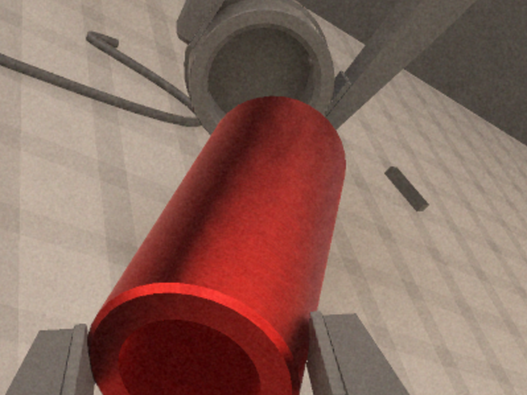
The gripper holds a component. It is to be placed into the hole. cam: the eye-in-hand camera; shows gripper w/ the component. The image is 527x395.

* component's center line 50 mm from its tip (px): [237, 258]

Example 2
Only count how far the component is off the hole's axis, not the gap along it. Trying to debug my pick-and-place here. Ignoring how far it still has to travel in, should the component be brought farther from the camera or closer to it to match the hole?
Farther
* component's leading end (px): [275, 164]
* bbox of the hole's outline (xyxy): [208, 29, 316, 137]

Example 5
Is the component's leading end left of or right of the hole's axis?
left

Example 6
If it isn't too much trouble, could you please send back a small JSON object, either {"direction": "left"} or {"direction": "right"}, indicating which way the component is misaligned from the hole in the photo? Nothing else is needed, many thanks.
{"direction": "left"}
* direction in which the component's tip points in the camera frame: [0.22, -0.56, 0.80]
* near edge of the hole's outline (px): [245, 32]
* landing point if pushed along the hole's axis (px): [252, 85]
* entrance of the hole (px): [262, 85]
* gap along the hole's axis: 67.8 mm
